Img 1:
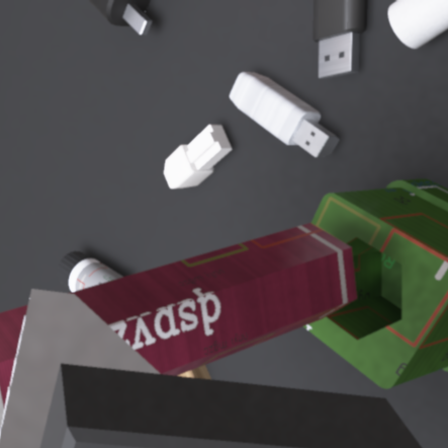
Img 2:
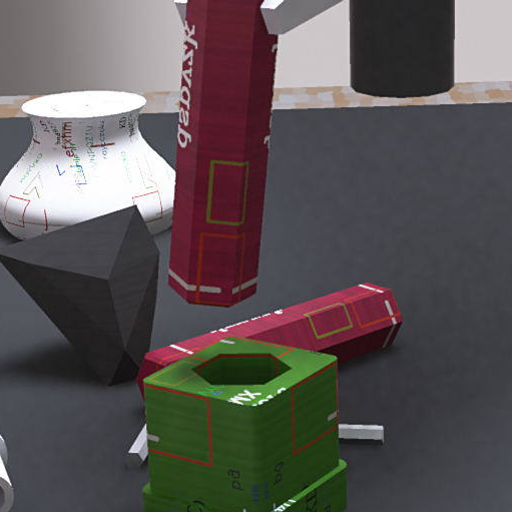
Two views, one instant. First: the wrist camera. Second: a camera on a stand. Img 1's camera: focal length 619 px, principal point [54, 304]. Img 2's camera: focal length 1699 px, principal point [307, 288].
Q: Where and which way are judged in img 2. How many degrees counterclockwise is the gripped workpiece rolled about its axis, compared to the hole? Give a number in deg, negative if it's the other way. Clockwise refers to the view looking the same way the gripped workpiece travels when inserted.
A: 1.1

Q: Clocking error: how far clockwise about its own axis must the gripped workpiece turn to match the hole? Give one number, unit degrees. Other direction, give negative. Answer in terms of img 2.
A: 1.1

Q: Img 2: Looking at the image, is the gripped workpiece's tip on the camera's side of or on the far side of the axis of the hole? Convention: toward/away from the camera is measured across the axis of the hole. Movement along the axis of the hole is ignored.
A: Far side

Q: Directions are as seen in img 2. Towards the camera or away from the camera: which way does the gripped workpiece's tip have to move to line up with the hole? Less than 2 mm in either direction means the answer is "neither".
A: Towards

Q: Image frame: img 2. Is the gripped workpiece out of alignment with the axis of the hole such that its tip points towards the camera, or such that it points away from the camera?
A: Away

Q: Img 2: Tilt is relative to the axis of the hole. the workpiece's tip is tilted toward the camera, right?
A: no

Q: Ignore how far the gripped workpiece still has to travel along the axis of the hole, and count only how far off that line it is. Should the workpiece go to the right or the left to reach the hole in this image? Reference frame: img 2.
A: The right

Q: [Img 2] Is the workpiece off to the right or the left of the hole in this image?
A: The left
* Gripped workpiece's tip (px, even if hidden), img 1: [319, 270]
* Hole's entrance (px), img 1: [356, 289]
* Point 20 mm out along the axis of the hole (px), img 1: [308, 299]
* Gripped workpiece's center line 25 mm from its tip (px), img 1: [244, 296]
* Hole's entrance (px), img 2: [241, 368]
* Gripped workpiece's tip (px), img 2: [211, 292]
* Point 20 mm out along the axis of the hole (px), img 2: [238, 299]
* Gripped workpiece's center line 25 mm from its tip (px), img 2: [218, 206]
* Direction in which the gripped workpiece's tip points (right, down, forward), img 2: [-0.09, 0.92, 0.38]
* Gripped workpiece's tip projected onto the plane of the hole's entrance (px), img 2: [215, 364]
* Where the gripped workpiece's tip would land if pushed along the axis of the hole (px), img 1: [370, 261]
